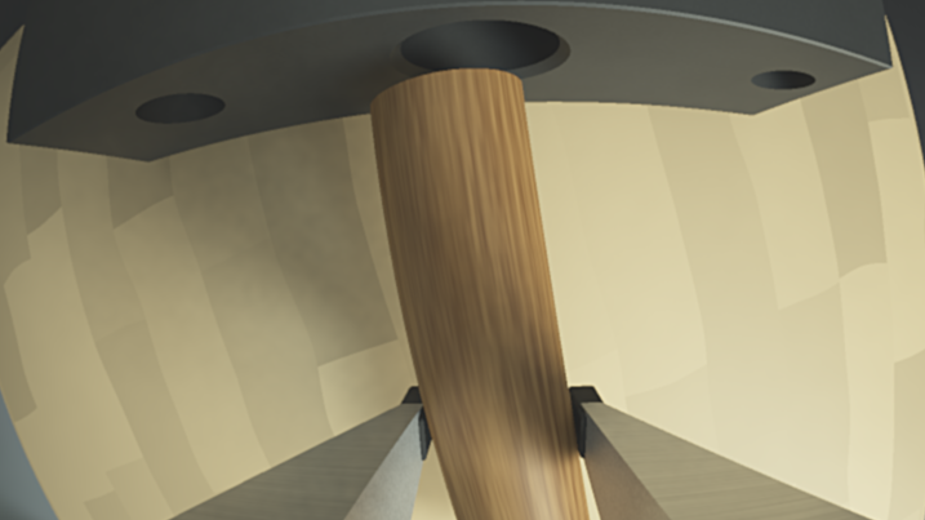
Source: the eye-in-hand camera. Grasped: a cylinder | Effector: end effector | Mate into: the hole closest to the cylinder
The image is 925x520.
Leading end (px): (446, 97)
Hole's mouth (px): (480, 57)
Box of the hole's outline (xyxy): [400, 24, 560, 81]
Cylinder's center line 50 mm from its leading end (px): (485, 346)
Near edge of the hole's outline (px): (483, 24)
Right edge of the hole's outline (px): (558, 57)
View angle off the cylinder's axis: 72 degrees
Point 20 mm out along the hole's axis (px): (481, 153)
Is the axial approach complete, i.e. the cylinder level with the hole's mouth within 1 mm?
No
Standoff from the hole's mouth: 8 mm
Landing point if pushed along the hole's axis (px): (446, 60)
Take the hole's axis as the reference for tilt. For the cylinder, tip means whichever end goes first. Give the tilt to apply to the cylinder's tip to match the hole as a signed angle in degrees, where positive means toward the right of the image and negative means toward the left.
+6°
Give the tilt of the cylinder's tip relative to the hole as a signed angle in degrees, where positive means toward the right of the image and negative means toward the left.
-6°
